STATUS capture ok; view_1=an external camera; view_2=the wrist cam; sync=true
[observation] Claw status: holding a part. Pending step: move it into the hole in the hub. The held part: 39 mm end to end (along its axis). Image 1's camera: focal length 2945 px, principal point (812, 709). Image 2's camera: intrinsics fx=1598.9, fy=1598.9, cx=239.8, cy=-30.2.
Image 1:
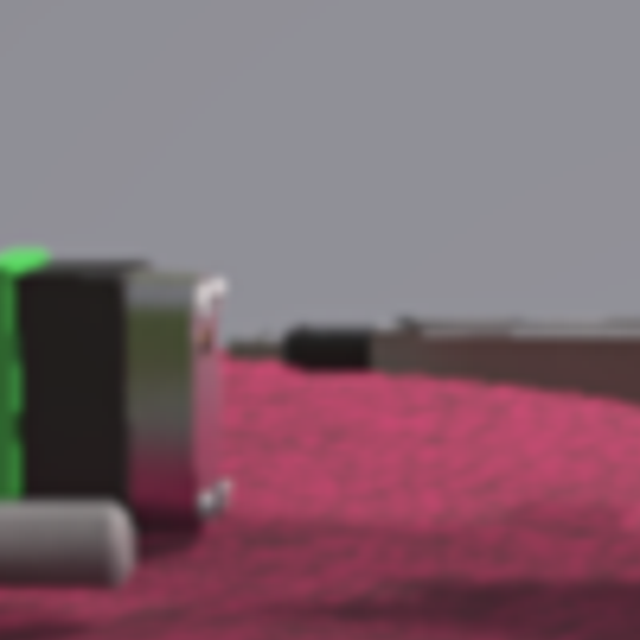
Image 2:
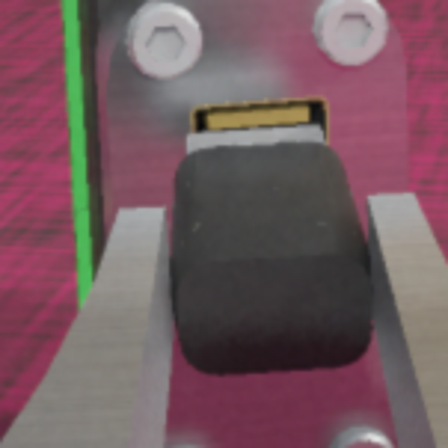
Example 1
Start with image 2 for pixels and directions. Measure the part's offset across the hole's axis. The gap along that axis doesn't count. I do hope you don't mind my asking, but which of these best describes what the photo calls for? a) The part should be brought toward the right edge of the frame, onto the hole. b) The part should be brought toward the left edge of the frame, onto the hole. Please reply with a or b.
a
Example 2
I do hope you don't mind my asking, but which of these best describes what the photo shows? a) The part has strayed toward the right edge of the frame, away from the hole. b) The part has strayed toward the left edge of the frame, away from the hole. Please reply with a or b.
b
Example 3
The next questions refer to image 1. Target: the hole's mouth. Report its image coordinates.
(206, 342)
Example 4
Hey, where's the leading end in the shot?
(235, 345)
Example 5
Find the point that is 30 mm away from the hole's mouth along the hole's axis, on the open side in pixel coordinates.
(350, 346)
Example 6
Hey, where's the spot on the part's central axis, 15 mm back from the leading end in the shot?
(305, 348)
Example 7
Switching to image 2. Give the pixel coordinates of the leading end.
(255, 152)
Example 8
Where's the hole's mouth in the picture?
(260, 129)
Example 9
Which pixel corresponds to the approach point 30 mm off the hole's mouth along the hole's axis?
(328, 234)
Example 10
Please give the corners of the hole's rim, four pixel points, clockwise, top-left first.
(193, 108), (325, 98), (326, 150), (195, 161)
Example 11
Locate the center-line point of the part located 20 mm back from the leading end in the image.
(264, 224)
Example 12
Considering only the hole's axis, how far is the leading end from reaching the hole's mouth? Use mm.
6.3 mm
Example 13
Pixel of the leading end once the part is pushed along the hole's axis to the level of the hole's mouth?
(243, 134)
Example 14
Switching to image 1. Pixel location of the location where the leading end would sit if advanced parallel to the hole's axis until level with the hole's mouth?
(205, 345)
